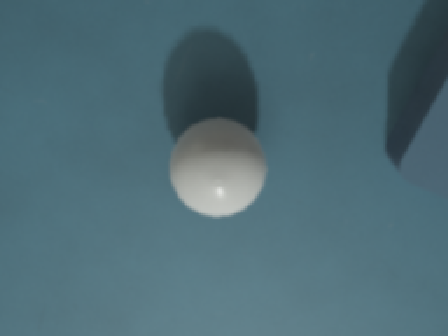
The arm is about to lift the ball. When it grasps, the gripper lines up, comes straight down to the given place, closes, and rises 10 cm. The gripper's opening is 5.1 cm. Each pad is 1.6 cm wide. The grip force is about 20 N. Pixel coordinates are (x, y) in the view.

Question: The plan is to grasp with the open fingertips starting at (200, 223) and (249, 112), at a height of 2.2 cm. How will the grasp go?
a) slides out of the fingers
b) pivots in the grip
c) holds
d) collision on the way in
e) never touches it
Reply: c
